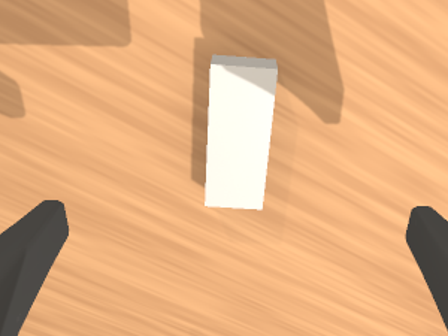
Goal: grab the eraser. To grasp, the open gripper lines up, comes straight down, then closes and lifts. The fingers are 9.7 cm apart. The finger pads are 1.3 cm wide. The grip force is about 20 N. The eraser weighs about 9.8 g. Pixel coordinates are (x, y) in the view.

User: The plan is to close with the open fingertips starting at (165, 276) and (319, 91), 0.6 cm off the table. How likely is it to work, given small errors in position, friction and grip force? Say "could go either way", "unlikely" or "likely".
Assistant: unlikely
